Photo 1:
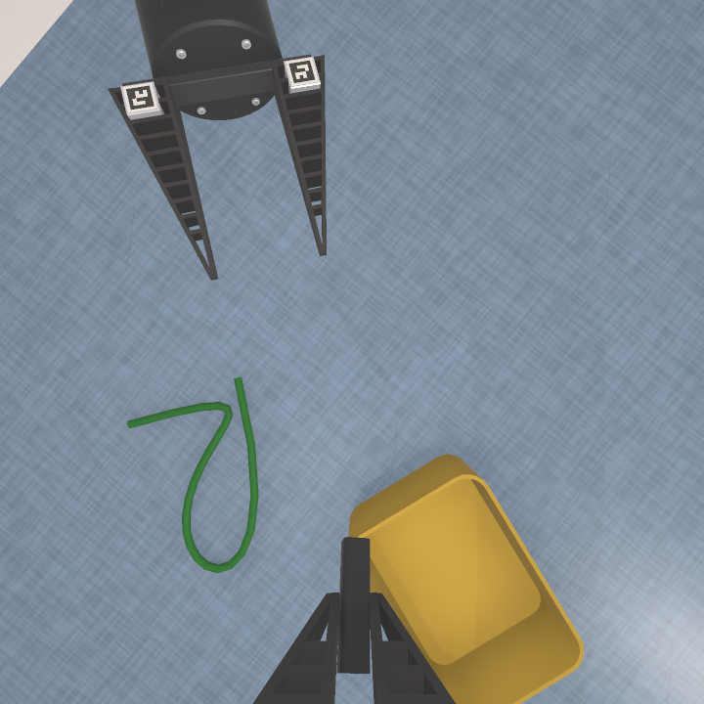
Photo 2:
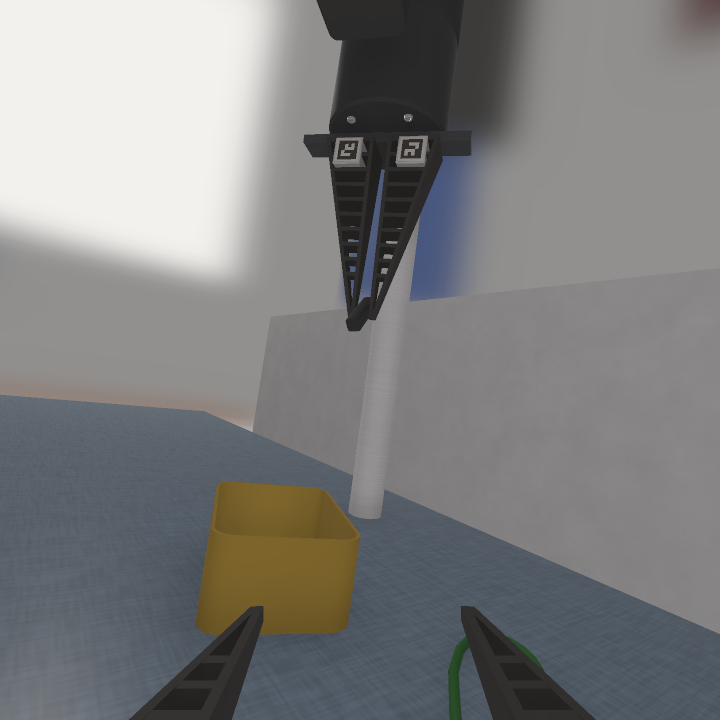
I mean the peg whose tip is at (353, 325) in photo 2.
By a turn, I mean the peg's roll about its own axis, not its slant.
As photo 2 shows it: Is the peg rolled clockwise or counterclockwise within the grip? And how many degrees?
Counterclockwise, 11 degrees
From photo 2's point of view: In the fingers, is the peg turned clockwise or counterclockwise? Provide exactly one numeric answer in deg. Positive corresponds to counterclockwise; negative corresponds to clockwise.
+11
